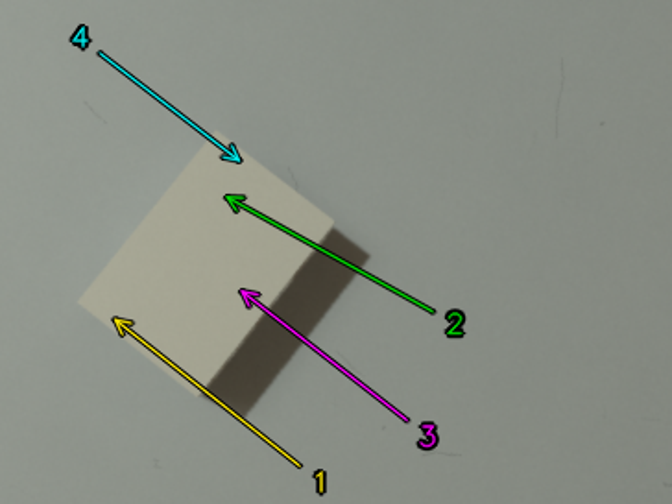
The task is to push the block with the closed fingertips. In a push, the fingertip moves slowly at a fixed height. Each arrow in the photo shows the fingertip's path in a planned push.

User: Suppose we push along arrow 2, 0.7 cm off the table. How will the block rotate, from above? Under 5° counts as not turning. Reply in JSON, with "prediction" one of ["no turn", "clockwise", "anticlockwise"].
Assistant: {"prediction": "anticlockwise"}
